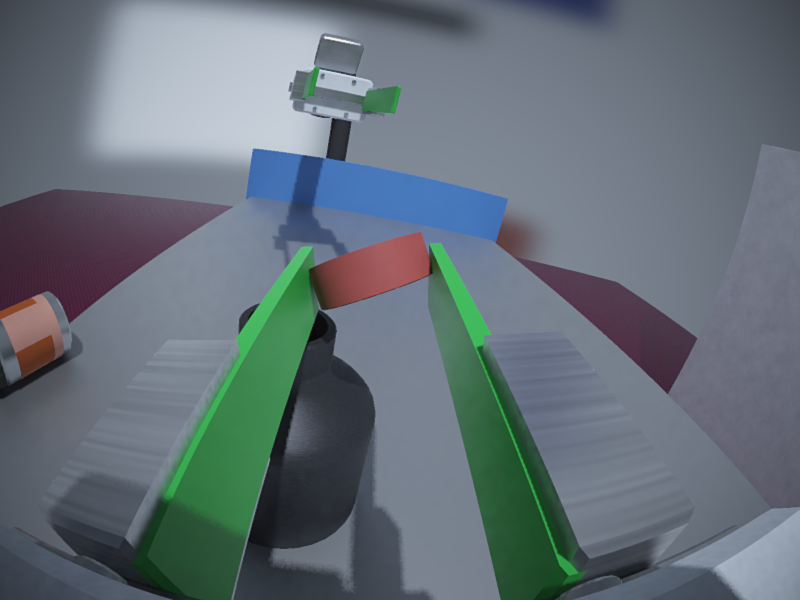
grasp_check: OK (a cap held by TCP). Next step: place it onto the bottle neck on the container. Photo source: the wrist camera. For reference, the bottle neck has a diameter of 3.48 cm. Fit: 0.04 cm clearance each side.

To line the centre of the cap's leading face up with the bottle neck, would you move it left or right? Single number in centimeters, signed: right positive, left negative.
-2.82

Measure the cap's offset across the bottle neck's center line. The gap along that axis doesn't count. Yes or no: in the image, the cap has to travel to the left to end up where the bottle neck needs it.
Yes

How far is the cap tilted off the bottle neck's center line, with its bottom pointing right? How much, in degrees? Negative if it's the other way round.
28

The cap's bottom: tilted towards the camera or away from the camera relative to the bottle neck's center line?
Towards

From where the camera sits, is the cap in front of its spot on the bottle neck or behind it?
in front
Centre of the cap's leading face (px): (377, 290)
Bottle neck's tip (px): (288, 321)
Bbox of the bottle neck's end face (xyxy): [240, 300, 335, 347]
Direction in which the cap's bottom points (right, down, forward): [0.31, 0.94, 0.10]
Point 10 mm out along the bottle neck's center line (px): (290, 295)
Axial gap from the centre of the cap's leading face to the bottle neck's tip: 1.82 cm
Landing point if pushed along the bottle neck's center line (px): (367, 338)
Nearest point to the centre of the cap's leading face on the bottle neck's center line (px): (293, 273)
